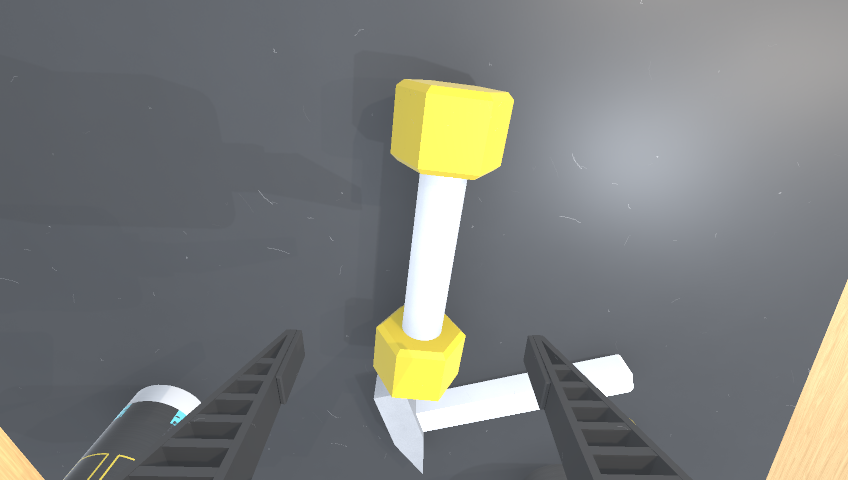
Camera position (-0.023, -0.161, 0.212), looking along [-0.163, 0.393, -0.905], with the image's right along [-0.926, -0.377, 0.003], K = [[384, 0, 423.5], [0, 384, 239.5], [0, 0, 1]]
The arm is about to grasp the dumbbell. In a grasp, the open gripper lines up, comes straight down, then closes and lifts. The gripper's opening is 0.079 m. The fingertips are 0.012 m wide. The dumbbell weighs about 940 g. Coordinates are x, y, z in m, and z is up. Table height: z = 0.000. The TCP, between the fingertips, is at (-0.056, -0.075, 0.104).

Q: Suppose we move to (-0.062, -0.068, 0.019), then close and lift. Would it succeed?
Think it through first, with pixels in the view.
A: Open fingertips: (354, 255) and (493, 259)
Their height above the table: 0.019 m
Way in: clear.
The fingers overlap it by 0.016 m from their tips.
Width at the pads: 0.024 m
Once gripped, the pads press on it about 5° from head-on.
Weight: about 940 g
Center of mass: (432, 254), 0.004 m horizontally from the middle of where it's gripped
The pads can hold that.
Answer: Yes.

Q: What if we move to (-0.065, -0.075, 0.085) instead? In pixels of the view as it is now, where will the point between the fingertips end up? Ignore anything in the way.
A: (437, 320)

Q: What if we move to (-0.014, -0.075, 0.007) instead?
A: (349, 208)

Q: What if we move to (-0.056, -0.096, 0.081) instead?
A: (436, 265)

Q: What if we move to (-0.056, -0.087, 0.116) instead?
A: (428, 343)
